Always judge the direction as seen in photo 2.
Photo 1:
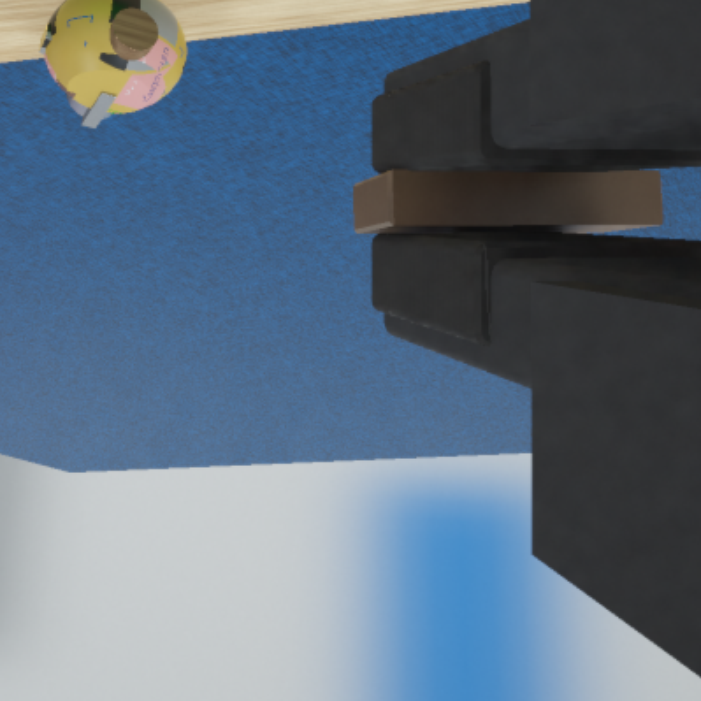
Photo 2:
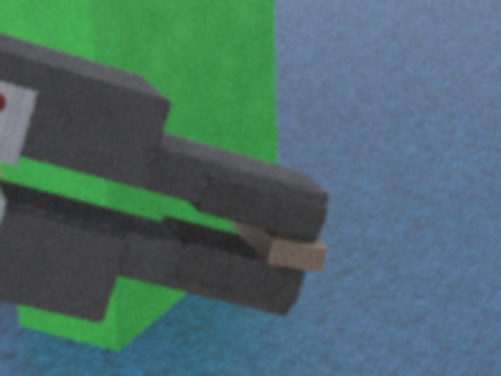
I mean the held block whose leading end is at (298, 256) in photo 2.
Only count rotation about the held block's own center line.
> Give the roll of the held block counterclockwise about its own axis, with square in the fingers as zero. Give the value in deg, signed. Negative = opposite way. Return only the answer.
6
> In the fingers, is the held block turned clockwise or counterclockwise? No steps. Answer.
Counterclockwise
